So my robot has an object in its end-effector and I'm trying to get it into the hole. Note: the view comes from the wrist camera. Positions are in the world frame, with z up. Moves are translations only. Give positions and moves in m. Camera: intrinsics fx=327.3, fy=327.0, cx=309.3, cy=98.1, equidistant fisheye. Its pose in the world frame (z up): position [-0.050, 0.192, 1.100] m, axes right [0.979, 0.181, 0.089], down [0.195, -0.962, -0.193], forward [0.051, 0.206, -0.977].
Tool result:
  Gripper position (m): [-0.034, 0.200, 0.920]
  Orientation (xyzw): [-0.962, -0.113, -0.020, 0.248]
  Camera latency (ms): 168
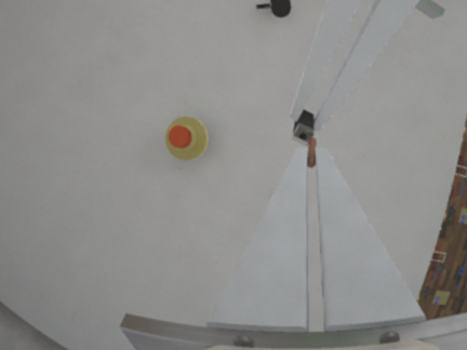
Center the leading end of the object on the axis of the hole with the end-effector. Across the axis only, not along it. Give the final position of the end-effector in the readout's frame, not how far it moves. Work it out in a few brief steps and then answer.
Now at [-0.034, 0.200, 0.920]
Move by [-0.006, 0.001, 0.001]
x: -0.034 - 0.006 = -0.040
y: 0.200 + 0.001 = 0.201
z: 0.920 + 0.001 = 0.921
So: [-0.040, 0.201, 0.921]
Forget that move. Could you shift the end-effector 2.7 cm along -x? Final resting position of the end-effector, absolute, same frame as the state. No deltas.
[-0.061, 0.200, 0.920]
